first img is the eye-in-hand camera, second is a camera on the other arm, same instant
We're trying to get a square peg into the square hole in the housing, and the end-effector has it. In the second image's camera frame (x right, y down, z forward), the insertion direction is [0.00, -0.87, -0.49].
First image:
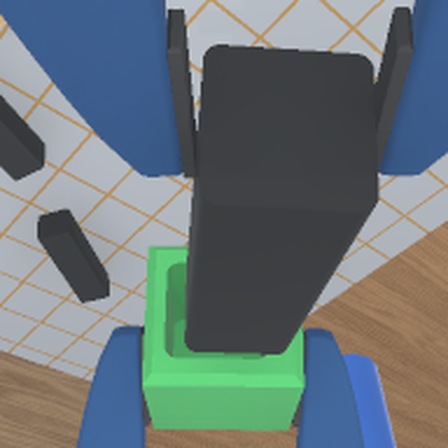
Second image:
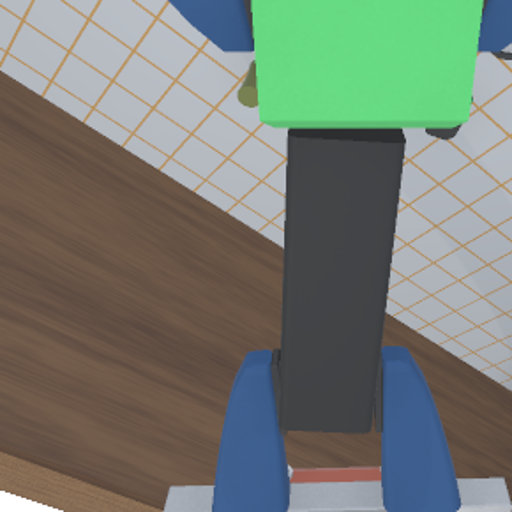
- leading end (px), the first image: x=237, y=303
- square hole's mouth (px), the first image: x=217, y=309
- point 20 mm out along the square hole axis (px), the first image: x=217, y=272
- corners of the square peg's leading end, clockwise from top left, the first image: x=186, y=253, x=287, y=257, x=288, y=354, x=184, y=351
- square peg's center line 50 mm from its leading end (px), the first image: x=265, y=209
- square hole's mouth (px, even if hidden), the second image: x=367, y=98
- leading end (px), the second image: x=345, y=122
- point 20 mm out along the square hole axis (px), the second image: x=365, y=182
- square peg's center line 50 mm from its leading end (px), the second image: x=331, y=317
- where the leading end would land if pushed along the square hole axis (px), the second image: x=346, y=99
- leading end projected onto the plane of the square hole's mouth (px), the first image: x=236, y=312

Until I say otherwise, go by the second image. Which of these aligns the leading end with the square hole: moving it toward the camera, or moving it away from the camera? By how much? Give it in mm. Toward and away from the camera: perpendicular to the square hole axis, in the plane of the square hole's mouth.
away, 1 mm

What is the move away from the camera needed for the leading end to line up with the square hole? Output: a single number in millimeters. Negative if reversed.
1

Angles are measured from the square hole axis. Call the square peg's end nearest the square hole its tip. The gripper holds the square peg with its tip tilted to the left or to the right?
The tip is tilted to the right.

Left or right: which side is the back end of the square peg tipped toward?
Left

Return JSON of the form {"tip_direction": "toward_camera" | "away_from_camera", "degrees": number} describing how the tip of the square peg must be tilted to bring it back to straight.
{"tip_direction": "toward_camera", "degrees": 6.0}

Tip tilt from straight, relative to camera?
6.0° away from the camera.

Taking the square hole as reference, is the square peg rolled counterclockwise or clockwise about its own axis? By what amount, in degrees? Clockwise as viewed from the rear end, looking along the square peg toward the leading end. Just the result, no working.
0.0 degrees

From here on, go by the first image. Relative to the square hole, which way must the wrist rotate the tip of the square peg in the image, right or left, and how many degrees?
Right, 3.8 degrees

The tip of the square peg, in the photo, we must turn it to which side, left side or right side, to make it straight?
right
